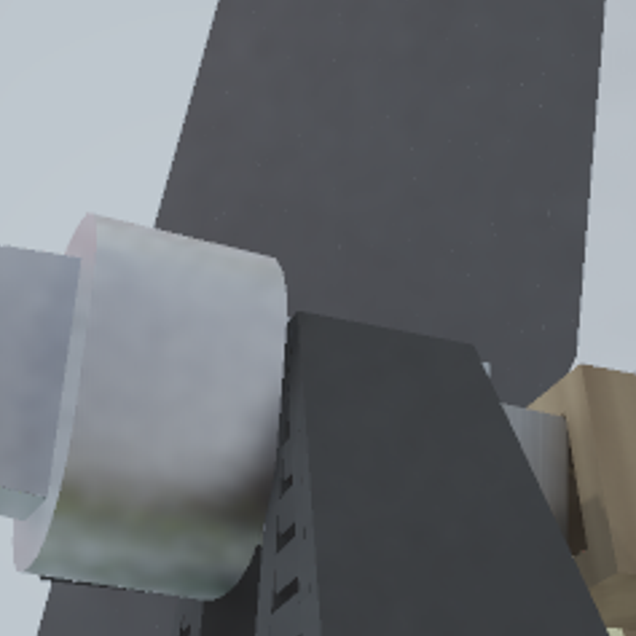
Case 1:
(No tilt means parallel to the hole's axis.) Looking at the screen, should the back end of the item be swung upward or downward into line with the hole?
downward

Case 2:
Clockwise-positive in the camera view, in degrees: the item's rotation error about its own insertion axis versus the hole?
11°

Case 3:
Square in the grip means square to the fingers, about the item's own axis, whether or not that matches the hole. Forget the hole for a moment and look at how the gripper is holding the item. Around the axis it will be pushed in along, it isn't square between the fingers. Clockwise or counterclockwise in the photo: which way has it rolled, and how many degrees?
clockwise, 11 degrees

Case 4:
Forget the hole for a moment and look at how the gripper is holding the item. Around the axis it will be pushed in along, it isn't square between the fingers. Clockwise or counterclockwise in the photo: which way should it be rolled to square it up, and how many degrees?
counterclockwise, 11 degrees

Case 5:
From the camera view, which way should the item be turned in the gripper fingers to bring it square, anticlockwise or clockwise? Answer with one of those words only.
anticlockwise
